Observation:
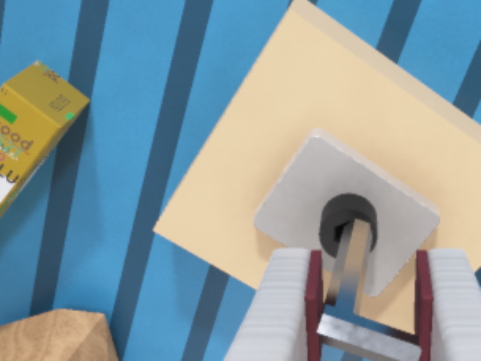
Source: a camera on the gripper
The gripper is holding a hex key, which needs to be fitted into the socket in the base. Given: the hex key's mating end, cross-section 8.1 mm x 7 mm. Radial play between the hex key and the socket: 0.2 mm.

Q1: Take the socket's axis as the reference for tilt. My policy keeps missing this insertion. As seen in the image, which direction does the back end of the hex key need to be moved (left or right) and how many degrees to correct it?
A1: Right, 4 degrees

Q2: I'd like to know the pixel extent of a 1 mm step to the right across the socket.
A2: 3.6

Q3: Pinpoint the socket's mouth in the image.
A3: [348, 235]

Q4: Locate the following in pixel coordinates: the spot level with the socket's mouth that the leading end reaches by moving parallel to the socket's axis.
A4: [358, 222]

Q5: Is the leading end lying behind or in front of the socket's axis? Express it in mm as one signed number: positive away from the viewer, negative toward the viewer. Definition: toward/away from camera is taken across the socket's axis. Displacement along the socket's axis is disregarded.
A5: -4.2

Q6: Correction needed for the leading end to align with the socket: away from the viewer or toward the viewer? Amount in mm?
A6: away, 4.2 mm

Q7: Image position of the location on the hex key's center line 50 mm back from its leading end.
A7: [338, 325]

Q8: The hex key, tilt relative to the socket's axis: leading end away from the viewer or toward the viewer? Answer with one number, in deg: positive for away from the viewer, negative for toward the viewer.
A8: 3

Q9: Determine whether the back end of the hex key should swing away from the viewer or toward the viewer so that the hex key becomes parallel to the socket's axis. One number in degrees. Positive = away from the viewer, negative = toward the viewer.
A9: 3

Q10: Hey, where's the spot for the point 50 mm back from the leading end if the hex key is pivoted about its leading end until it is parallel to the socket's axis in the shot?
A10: [355, 336]

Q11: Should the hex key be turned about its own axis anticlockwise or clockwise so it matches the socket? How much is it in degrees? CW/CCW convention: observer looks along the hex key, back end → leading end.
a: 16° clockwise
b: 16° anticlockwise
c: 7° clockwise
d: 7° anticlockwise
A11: a

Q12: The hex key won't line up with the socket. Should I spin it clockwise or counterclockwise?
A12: Spin it 16° clockwise.

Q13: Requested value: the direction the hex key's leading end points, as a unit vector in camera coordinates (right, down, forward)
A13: [0.07, -0.46, 0.88]
